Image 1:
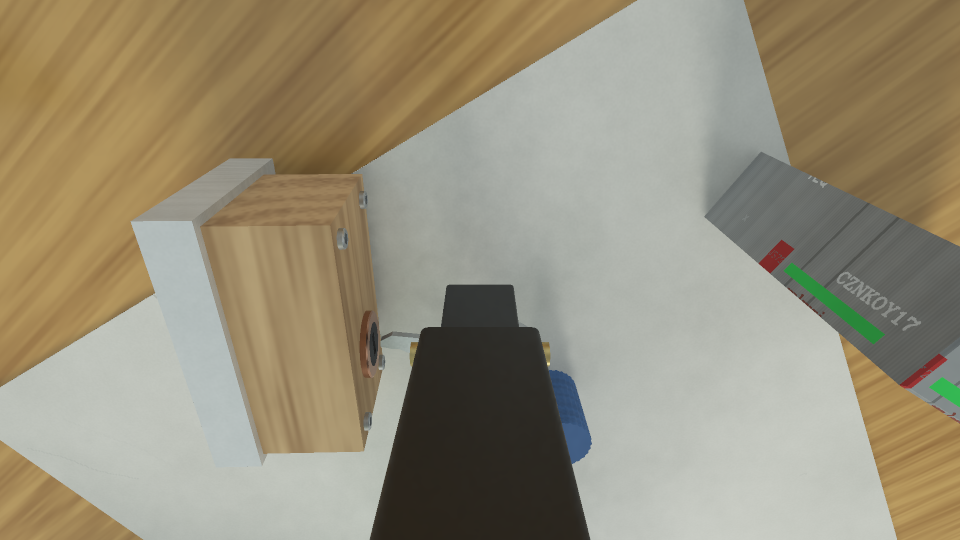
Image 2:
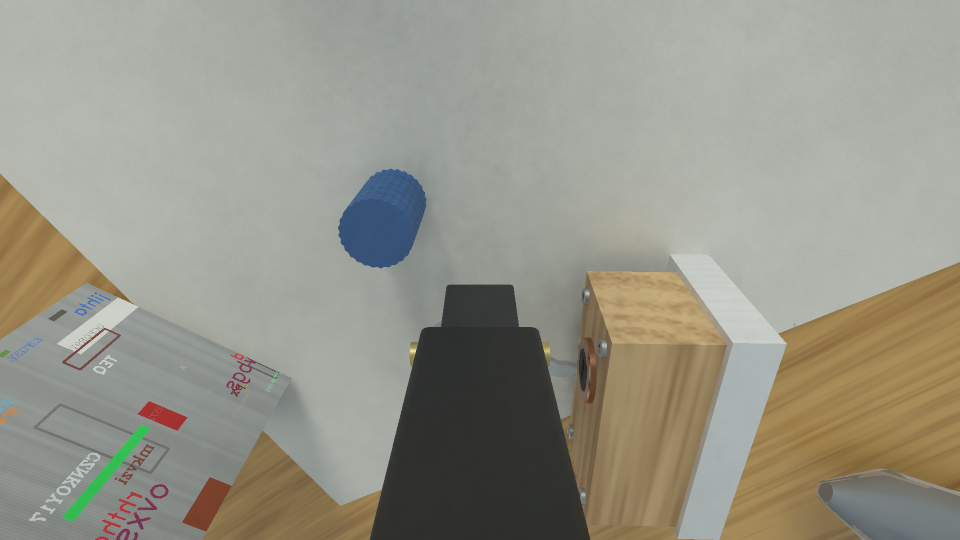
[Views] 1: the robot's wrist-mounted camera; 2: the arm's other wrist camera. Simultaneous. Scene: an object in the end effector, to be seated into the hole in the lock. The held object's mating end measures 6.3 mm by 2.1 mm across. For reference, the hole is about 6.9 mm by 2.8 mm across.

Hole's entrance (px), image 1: (373, 343)
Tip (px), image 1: (380, 341)
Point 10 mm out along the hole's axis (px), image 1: (409, 343)
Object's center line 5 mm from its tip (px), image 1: (398, 343)
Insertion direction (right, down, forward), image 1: [-1.00, 0.01, -0.02]
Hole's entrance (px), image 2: (582, 369)
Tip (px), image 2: (576, 367)
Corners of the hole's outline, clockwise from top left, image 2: (583, 357), (584, 363), (582, 382), (581, 376)
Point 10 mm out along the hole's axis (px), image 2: (548, 369)
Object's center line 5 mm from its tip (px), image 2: (559, 365)
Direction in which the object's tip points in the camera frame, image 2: [0.99, 0.13, 0.04]
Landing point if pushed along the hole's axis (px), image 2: (582, 368)
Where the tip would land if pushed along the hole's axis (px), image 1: (374, 341)

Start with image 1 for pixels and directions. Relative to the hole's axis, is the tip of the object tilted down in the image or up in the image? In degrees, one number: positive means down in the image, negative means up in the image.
-6.4

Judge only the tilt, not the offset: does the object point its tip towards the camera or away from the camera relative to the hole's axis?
Towards

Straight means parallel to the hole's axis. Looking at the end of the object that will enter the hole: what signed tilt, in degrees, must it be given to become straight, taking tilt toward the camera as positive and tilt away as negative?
-4.4°

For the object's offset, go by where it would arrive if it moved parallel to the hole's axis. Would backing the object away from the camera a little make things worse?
Yes

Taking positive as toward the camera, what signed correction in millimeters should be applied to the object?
+1 mm

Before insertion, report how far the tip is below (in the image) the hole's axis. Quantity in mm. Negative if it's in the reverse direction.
-1
